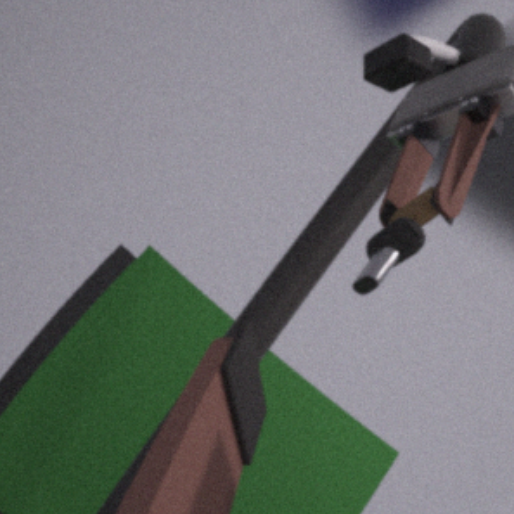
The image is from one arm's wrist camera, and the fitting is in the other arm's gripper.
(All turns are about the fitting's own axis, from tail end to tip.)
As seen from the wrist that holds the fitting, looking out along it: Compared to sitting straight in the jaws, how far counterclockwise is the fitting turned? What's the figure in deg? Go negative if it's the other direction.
-14.4
